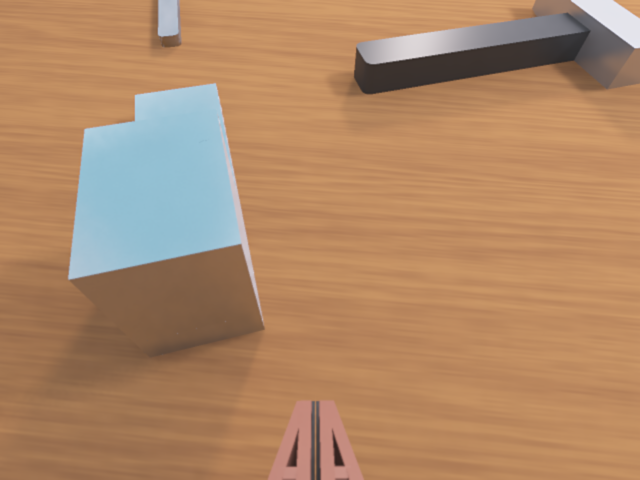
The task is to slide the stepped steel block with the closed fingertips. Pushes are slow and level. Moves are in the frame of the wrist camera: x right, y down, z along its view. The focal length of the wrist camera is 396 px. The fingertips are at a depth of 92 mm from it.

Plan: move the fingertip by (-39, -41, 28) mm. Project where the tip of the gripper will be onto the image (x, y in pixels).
(188, 238)

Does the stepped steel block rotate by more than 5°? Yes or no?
No

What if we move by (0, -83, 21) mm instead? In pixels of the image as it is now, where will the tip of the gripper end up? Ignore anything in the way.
(316, 91)
